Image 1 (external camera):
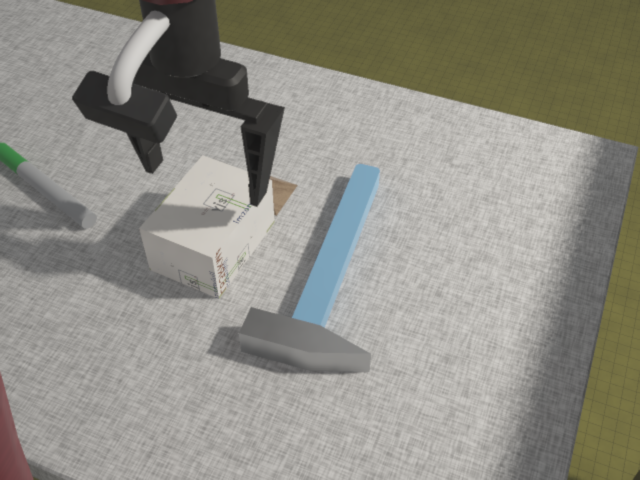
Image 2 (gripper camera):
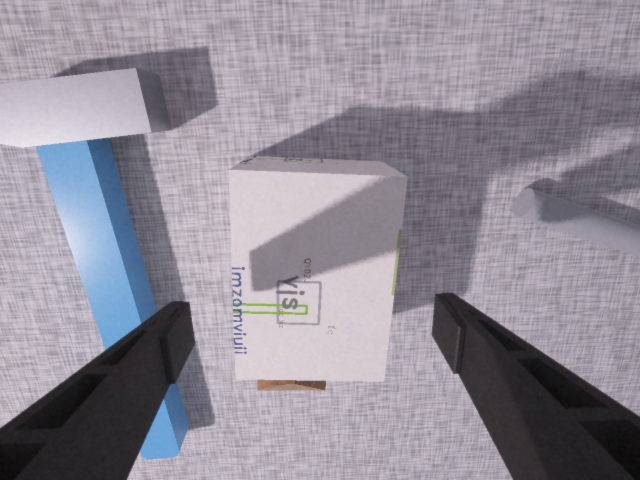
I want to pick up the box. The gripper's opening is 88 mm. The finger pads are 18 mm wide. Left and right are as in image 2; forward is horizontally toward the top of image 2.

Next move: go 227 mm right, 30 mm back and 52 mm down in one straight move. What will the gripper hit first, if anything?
Nothing
